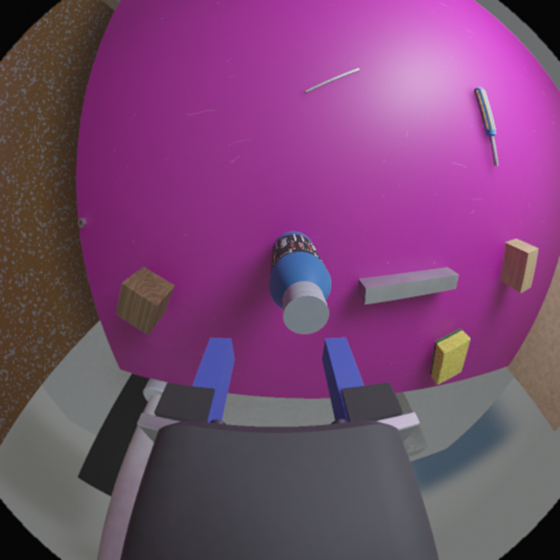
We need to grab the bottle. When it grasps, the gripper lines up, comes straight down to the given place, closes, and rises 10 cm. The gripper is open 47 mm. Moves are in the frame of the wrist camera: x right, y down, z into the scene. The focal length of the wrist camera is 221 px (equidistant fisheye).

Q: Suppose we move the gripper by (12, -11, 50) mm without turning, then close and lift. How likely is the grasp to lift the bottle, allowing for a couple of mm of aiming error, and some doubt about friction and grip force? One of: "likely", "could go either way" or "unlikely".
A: could go either way
